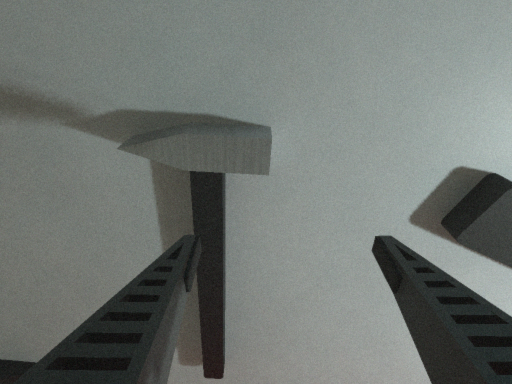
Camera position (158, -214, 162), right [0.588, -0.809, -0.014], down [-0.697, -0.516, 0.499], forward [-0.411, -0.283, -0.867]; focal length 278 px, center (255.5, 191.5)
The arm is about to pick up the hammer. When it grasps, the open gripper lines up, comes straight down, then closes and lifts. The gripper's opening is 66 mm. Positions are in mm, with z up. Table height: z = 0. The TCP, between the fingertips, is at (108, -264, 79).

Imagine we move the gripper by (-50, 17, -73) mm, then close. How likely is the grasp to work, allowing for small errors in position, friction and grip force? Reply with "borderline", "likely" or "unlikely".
likely

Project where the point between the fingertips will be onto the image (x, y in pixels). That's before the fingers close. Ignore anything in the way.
(210, 205)

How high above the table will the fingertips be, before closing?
6 mm

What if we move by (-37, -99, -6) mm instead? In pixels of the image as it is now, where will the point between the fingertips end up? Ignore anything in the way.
(381, 358)
